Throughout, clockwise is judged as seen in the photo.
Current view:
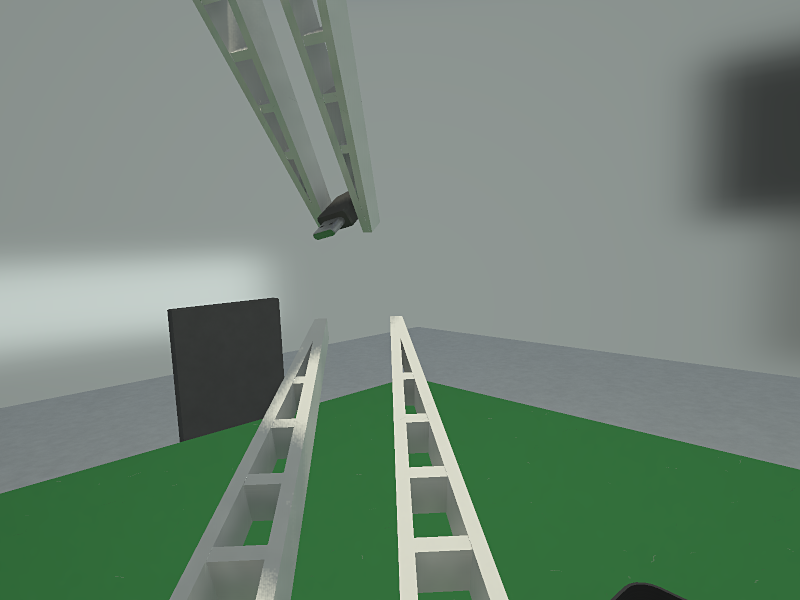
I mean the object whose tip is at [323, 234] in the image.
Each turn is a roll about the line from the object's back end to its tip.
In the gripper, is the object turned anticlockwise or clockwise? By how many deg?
Anticlockwise, 13°

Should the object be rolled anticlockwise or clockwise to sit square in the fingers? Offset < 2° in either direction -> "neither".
Clockwise
